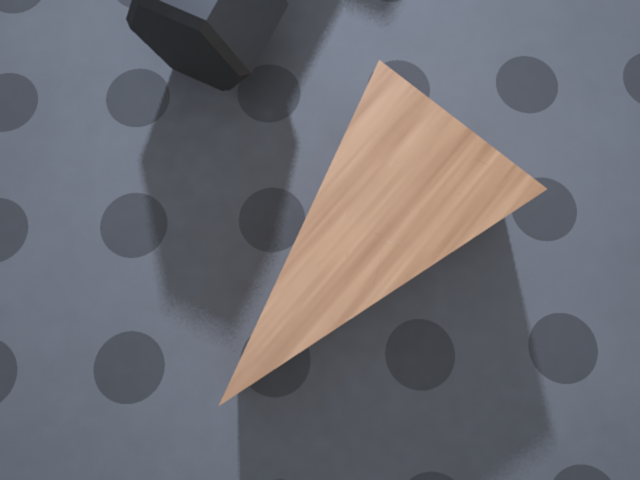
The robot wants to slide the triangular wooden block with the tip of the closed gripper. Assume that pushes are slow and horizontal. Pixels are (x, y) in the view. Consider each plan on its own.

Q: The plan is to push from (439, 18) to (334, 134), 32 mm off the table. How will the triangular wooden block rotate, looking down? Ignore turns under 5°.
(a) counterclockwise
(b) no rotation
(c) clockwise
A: a

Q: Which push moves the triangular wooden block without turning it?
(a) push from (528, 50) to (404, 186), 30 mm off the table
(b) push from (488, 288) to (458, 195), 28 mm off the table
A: (a)

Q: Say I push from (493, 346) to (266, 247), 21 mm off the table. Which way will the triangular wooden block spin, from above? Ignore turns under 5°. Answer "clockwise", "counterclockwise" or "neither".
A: clockwise

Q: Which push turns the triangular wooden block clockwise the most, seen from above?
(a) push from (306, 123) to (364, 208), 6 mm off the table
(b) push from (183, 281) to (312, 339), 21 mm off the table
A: (a)

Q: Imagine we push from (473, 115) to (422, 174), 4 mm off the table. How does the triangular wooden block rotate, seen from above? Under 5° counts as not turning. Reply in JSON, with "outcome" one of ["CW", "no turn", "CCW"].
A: {"outcome": "no turn"}
